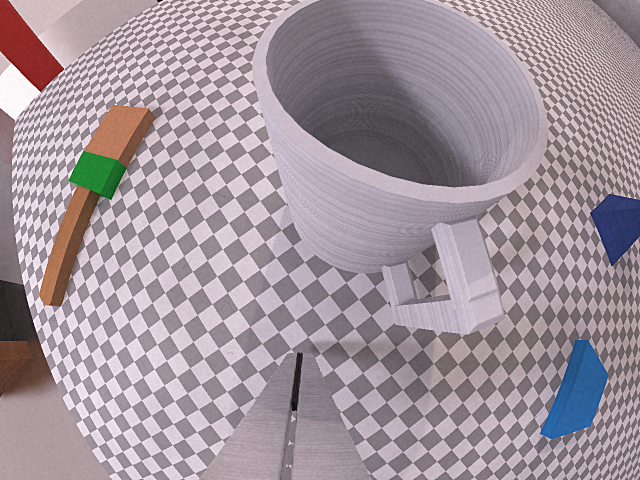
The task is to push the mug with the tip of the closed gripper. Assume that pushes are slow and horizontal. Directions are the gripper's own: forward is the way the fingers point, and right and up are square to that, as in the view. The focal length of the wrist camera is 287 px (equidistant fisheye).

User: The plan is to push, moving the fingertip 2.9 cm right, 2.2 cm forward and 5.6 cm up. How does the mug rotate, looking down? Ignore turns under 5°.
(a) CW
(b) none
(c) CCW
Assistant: b

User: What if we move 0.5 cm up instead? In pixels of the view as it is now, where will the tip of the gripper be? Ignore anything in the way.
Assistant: (299, 347)

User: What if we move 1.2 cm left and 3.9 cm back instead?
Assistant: (262, 406)
